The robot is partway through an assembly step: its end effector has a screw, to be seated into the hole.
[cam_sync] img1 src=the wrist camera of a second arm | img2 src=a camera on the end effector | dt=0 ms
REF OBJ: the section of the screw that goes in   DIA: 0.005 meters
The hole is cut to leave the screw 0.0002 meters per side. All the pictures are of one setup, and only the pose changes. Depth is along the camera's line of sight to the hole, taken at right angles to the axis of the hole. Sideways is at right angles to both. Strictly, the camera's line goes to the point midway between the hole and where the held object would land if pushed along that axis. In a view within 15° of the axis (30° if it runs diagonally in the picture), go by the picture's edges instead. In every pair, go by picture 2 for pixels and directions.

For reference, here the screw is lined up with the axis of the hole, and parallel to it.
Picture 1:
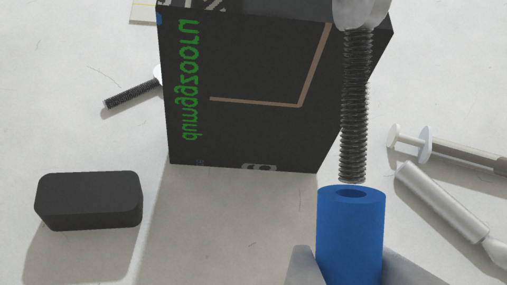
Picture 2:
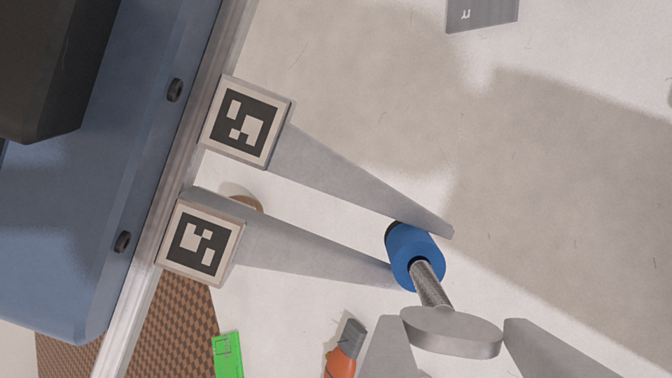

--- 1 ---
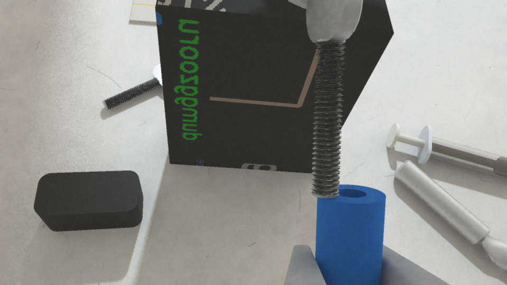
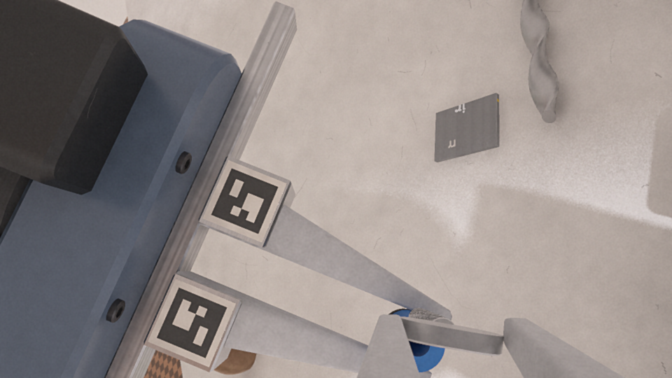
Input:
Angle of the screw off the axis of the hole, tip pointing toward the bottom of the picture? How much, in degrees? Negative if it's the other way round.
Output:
0
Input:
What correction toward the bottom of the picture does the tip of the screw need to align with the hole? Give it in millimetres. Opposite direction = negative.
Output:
5.2
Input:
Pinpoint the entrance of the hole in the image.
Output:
(417, 343)
